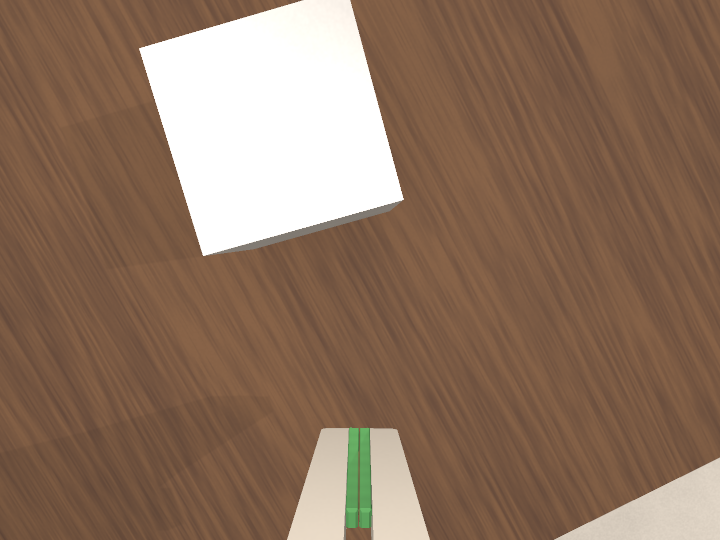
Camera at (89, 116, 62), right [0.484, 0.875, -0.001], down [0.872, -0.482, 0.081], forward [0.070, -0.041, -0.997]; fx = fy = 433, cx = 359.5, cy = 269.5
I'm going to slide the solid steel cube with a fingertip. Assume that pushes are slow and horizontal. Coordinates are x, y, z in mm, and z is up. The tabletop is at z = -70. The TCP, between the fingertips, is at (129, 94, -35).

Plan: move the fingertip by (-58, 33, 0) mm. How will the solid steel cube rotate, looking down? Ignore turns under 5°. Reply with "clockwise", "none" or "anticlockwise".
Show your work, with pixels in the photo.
The push goes from (359, 434) to (361, 142).
In the photo, it goes mostly up.
The center of mass is at (290, 146). Projected to the push's height, it's at (280, 134).
The push's line passes right of the center of mass.
Pushing up, right of the center of mass, turns it counterclockwise.
Answer: anticlockwise

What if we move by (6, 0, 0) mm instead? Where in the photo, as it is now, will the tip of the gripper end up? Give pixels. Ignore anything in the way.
(372, 457)

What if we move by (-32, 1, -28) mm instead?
(308, 298)

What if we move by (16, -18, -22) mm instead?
(329, 476)

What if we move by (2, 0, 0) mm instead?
(363, 442)

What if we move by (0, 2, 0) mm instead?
(367, 430)

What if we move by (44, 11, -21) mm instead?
(465, 512)
